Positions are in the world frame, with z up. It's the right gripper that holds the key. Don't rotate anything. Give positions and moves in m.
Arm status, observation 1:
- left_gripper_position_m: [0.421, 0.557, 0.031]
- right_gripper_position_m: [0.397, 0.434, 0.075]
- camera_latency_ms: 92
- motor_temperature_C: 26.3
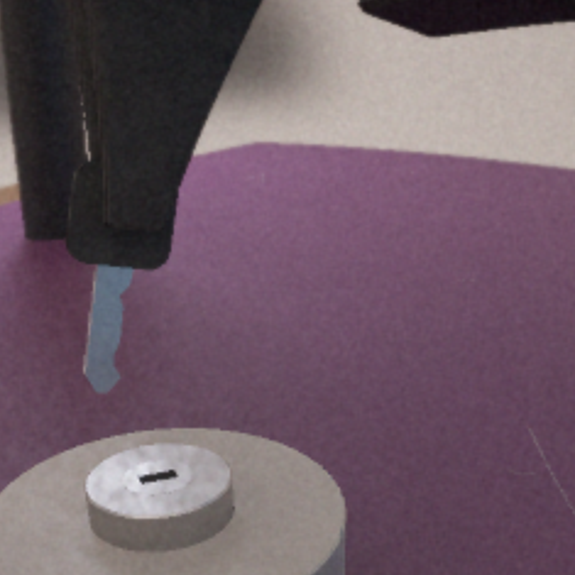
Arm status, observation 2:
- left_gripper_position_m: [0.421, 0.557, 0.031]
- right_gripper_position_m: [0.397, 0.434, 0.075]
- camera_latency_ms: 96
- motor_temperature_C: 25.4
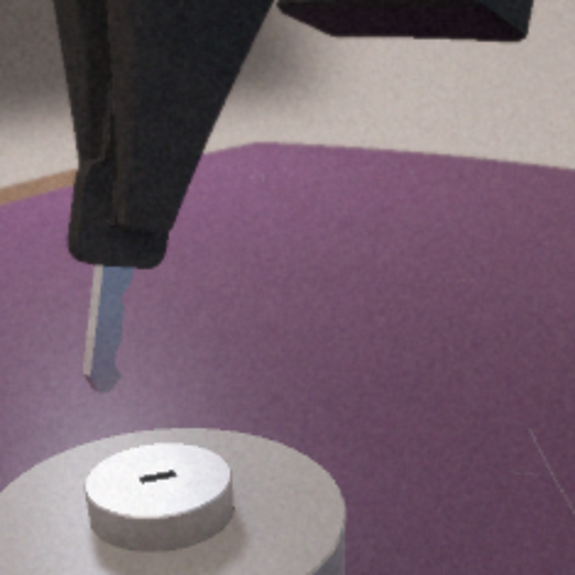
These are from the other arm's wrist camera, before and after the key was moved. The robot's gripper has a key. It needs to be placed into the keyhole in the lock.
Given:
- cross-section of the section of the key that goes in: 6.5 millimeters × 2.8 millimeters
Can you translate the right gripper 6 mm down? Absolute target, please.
[0.397, 0.434, 0.069]
